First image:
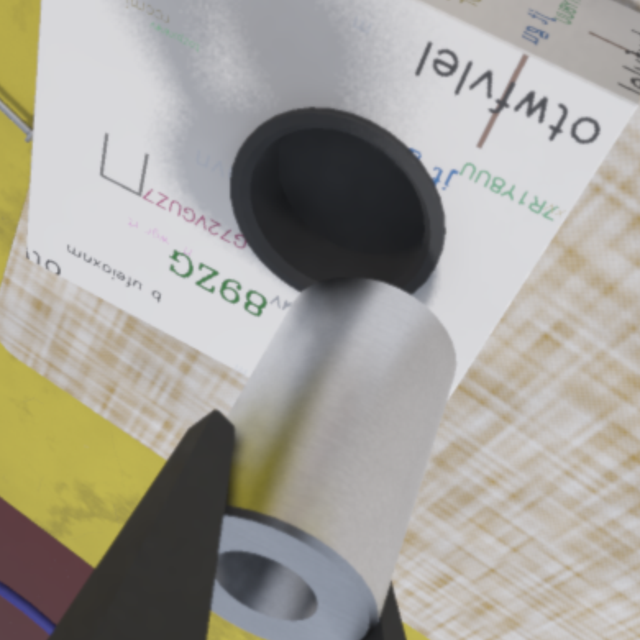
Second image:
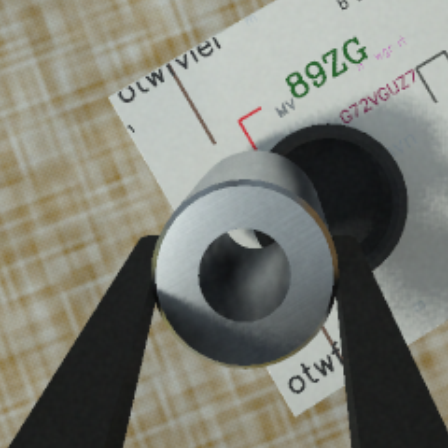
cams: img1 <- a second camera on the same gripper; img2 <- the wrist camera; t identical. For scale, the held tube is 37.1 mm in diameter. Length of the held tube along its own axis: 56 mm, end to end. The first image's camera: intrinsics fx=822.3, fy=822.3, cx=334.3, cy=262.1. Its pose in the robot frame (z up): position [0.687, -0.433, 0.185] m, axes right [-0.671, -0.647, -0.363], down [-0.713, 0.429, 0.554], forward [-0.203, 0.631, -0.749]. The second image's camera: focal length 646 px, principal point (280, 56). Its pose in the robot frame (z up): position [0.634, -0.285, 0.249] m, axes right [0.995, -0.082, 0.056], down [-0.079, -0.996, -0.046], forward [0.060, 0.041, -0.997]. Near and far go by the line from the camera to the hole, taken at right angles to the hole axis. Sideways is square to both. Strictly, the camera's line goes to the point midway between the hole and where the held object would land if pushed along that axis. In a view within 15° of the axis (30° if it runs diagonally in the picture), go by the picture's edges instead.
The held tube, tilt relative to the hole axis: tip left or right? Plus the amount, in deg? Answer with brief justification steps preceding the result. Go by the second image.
Tip at (255, 216)
50 mm back along its center line: (246, 266)
If it were straight, that would be at (260, 265)
The difference has a component of 13.7 px left
At about 4.86 px/mm, that's 13.7 / 4.86 = 2.8 mm
Its rear end leans asin(2.8 / 50) = 3° that way, so its tip points right
=> Right, 3 degrees
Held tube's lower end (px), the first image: (369, 347)
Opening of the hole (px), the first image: (331, 217)
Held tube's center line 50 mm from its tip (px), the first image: (279, 552)
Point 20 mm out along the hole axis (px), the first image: (294, 269)
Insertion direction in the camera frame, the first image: [0.36, -0.55, 0.75]
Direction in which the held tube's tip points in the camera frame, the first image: [0.33, -0.59, 0.74]
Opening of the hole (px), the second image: (329, 204)
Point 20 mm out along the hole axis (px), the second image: (338, 217)
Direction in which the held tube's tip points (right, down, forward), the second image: [0.00, 0.04, 1.00]
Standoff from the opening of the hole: 17.9 mm
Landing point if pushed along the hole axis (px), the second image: (254, 204)
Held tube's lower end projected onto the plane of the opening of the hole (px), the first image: (395, 297)
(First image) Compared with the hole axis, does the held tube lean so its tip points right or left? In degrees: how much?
Left, 3 degrees
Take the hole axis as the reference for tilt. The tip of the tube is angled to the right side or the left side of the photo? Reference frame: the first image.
It is angled to the left side.
